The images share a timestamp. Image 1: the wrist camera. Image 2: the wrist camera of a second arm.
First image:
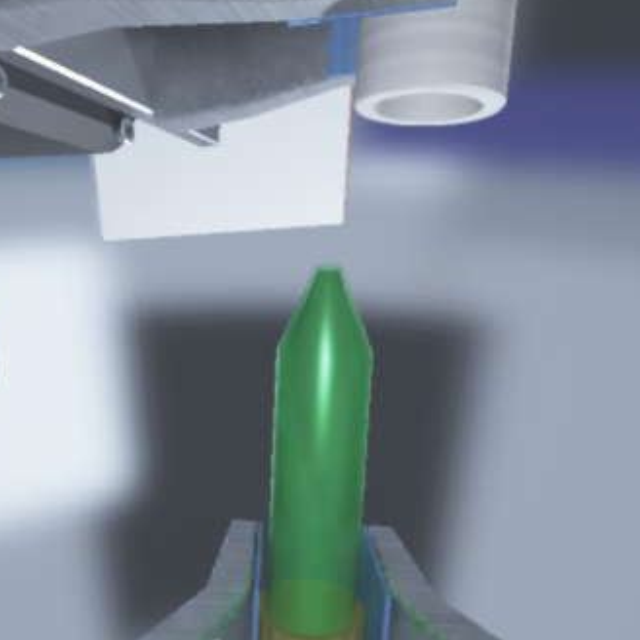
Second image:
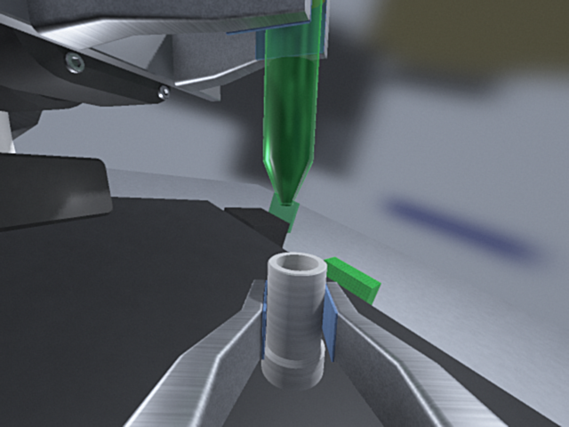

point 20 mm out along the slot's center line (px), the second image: (300, 206)
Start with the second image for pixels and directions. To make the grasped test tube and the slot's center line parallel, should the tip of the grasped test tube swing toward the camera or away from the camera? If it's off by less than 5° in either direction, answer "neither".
neither
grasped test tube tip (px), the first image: (329, 264)
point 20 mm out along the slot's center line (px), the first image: (414, 253)
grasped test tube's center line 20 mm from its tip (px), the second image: (288, 134)
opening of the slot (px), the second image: (297, 262)
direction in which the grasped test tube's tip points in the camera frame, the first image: [0.04, -0.99, -0.16]
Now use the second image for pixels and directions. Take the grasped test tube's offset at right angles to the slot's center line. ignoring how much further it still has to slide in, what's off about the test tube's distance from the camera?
it's too close
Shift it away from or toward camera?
Away
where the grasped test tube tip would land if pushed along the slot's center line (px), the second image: (283, 275)
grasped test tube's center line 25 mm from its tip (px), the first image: (320, 431)
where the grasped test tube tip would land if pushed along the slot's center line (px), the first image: (338, 102)
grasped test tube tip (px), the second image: (286, 205)
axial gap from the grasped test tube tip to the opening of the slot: 22 mm
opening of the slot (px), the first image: (426, 108)
